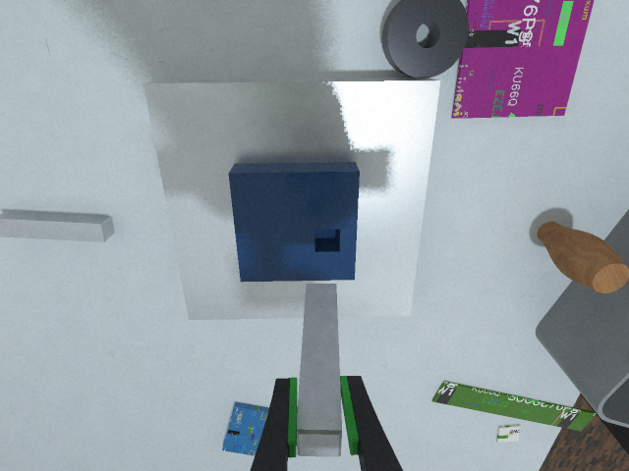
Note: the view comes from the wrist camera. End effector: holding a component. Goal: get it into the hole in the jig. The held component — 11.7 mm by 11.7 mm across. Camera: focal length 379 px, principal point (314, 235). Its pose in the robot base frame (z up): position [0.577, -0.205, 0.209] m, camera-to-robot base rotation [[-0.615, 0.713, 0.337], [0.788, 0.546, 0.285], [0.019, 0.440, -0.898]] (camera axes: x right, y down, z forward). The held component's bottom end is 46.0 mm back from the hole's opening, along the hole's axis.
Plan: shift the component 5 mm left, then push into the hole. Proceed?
Not yet. That move goes the wrong way. Tilt the component's rear end 3° right and 5° toward the camera, pivoting on its tip. Move the component 5 mm right. Then push it straight in.
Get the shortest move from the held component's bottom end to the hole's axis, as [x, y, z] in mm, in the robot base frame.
[-3.0, 3.6, 0.0]
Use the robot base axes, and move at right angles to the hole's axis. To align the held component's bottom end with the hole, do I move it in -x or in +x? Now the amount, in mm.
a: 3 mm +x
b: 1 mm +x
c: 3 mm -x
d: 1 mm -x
c
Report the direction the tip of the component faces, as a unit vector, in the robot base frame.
[-0.10, -0.02, -0.99]
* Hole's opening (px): (327, 240)
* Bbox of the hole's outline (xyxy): [314, 229, 340, 251]
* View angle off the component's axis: 40°
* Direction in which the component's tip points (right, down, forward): [0.03, -0.52, 0.85]
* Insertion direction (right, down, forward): [-0.02, -0.44, 0.90]
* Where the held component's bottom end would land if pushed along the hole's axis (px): (318, 241)
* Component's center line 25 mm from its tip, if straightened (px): (323, 337)
